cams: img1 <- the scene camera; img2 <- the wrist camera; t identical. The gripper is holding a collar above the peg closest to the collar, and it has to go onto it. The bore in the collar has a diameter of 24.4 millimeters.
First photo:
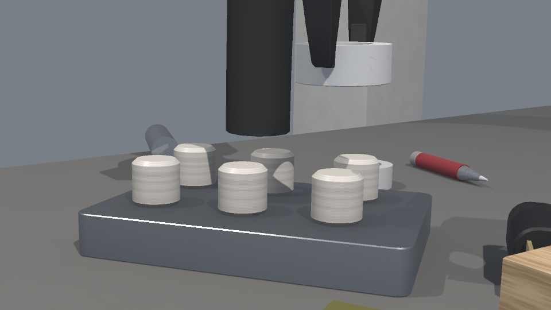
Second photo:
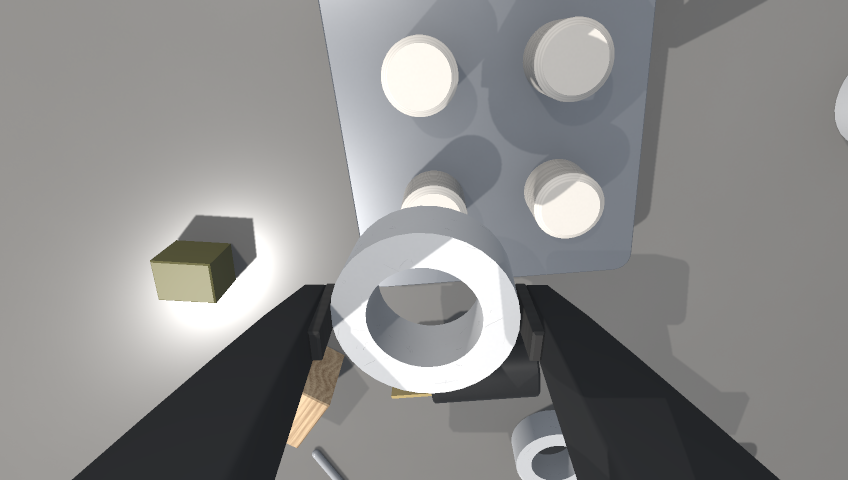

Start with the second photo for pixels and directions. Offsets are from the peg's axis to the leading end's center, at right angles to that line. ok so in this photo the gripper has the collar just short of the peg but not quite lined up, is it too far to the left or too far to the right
too far to the left

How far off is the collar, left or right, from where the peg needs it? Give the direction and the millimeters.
0.9 mm left

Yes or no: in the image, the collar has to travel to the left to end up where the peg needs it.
No

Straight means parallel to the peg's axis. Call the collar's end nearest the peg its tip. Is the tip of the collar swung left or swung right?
It's swung right.

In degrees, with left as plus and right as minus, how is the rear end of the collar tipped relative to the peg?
+3°

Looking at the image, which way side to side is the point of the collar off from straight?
Right

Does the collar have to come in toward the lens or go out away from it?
in
